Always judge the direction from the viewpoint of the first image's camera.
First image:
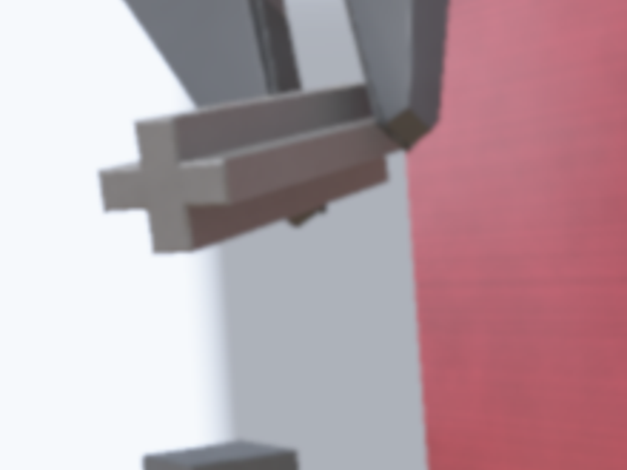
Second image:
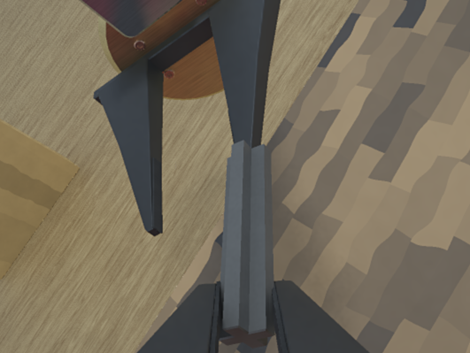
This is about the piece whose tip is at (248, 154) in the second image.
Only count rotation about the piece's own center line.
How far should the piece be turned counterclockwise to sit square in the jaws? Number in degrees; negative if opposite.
30
